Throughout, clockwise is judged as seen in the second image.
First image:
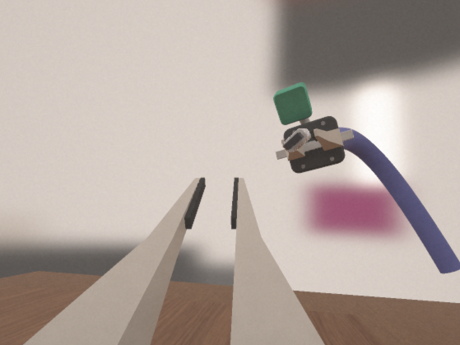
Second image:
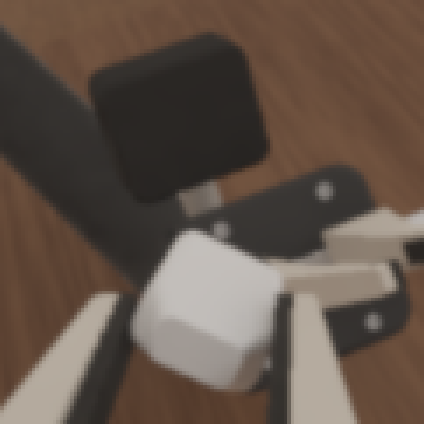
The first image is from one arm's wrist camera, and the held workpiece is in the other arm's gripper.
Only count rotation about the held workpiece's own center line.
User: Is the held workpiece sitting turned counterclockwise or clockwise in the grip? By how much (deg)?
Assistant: Clockwise, 26 deg
